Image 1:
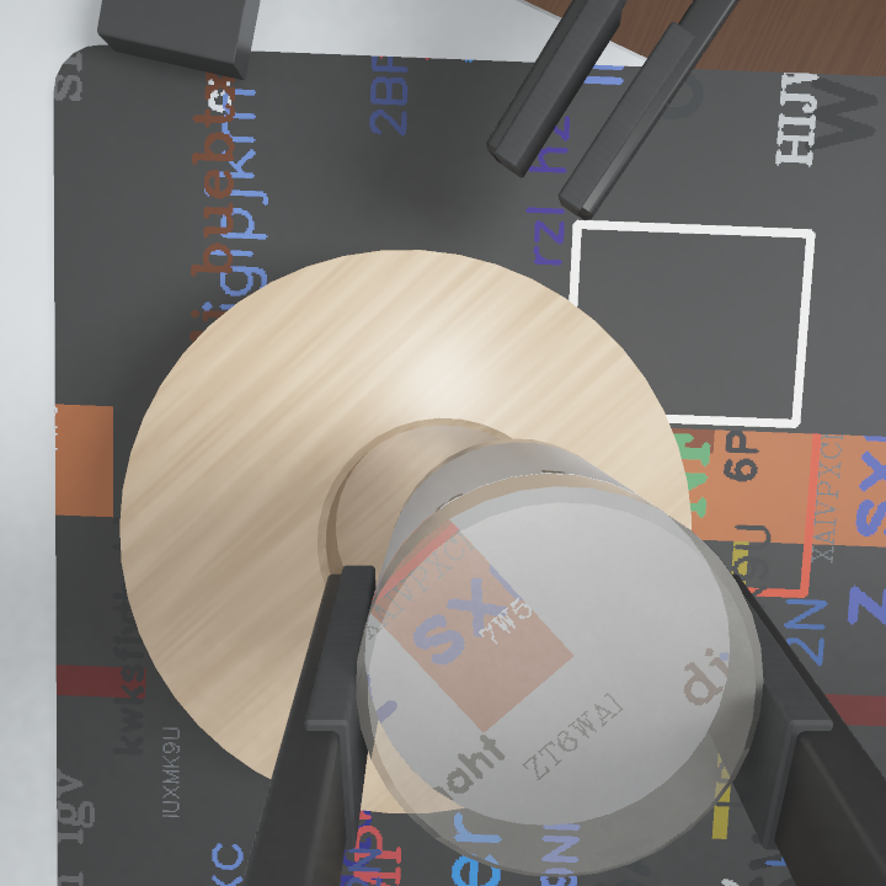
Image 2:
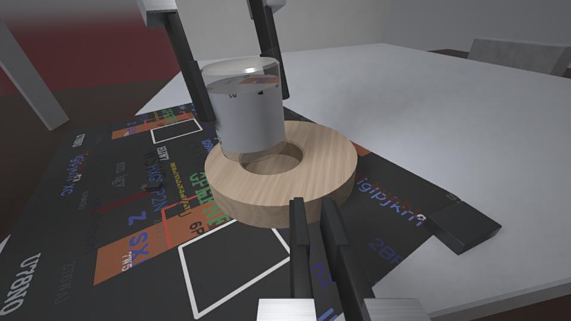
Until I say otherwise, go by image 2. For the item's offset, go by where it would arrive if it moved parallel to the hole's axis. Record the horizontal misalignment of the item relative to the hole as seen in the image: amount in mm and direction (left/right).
16 mm left
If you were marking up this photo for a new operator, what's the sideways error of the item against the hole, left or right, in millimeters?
Left, 16 mm
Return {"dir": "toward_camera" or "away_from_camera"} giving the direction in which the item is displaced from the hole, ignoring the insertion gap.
{"dir": "toward_camera"}
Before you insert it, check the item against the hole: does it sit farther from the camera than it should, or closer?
Closer
